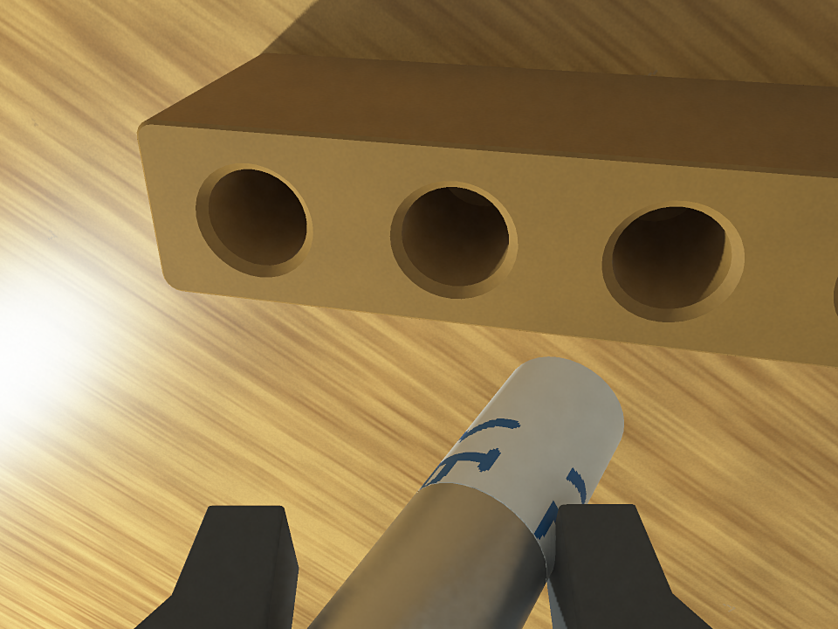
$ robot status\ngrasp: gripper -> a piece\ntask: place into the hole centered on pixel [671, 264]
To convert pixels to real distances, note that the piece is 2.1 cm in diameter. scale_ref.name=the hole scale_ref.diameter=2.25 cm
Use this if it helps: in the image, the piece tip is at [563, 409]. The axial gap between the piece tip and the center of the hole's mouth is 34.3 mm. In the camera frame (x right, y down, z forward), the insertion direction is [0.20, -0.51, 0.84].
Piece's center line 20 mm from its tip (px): [515, 482]
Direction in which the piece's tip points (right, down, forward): [0.50, -0.45, 0.74]
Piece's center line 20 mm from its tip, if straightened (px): [557, 493]
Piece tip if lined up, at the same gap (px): [689, 363]
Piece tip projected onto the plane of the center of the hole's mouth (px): [570, 308]
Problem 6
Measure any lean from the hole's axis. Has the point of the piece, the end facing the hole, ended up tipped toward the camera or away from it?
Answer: Away from it
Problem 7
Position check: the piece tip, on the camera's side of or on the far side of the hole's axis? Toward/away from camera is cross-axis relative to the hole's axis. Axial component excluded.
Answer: Far side
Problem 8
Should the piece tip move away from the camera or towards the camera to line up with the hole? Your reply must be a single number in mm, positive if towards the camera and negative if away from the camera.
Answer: 9
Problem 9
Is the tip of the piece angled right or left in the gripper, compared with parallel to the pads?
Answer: Right
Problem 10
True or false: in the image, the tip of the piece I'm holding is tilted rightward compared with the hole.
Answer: True
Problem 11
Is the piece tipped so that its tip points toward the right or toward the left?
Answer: Its tip points toward the right.
